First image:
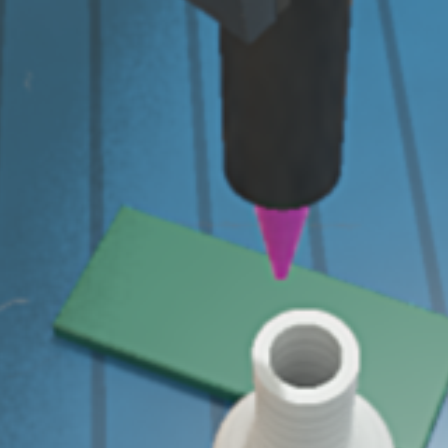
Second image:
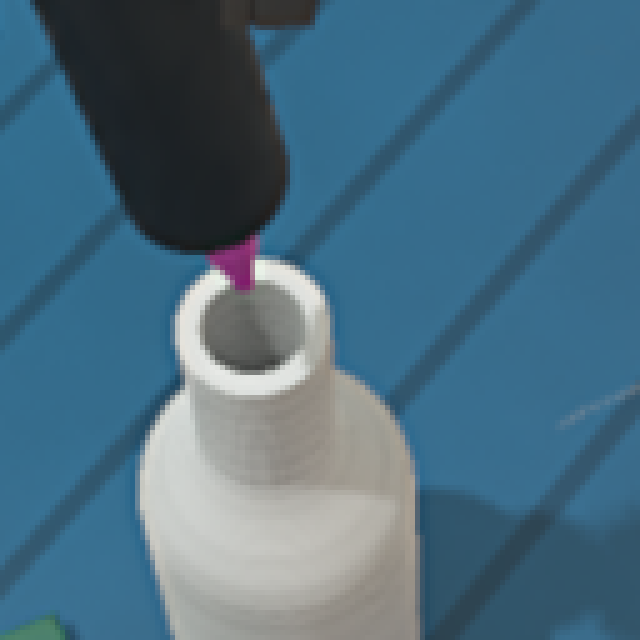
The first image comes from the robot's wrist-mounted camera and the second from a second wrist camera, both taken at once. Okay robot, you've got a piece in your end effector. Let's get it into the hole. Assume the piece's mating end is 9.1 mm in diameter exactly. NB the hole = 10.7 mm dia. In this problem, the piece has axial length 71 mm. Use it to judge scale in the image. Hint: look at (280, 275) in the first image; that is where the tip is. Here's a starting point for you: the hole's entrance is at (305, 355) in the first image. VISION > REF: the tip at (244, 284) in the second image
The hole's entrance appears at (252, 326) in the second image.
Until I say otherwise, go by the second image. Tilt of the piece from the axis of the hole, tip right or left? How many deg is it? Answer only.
Right, 6°
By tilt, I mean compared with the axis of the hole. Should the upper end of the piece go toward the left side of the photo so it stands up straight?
No
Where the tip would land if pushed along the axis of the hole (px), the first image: (281, 337)
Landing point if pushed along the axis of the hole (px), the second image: (257, 367)
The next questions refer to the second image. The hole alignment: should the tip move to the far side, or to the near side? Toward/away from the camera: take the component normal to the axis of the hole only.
Far side
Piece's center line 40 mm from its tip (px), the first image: (284, 50)
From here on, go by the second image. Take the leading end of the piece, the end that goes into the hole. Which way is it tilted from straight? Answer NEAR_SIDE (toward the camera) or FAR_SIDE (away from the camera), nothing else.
FAR_SIDE
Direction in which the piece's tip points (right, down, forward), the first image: [0.00, 0.68, 0.73]
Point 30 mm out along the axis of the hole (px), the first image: (308, 237)
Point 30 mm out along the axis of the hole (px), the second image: (229, 163)
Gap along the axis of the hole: 17 mm
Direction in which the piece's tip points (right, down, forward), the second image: [0.24, 0.46, 0.86]
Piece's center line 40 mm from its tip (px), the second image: (162, 65)
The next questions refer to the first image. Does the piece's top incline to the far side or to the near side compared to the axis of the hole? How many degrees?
Far side, 6°
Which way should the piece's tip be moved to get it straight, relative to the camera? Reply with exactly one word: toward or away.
away
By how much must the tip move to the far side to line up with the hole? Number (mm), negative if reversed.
-3
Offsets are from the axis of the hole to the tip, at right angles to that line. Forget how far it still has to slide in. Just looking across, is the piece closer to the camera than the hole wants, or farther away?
farther away
